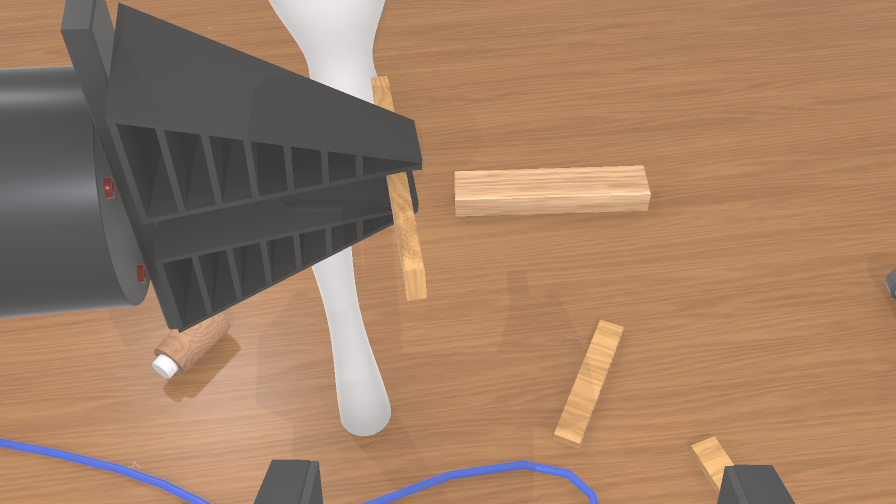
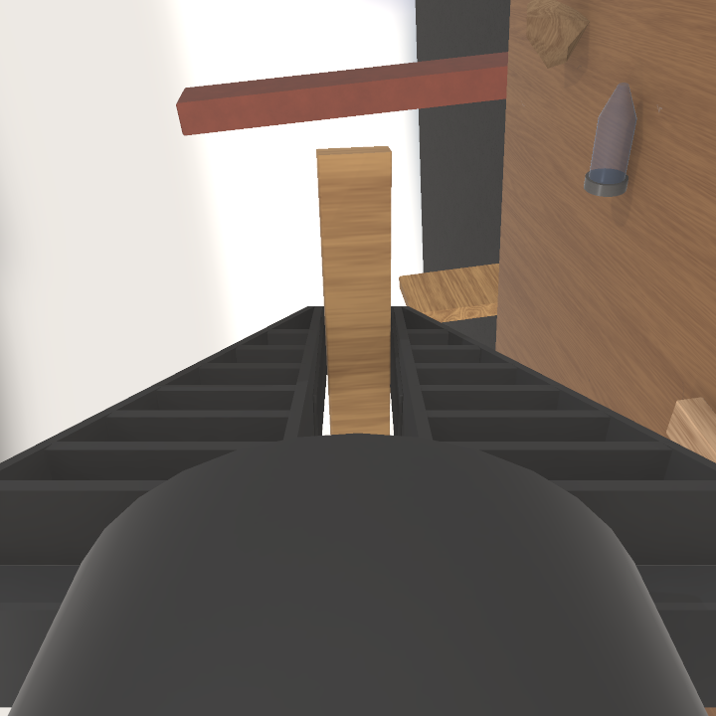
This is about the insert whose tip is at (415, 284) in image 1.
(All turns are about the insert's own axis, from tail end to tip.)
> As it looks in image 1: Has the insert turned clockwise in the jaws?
No
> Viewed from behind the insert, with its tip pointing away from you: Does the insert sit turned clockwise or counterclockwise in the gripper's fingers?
Clockwise
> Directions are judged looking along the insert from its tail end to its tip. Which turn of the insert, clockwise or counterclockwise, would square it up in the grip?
Counterclockwise
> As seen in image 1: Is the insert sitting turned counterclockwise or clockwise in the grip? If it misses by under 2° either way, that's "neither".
Counterclockwise
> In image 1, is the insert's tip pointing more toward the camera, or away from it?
Toward
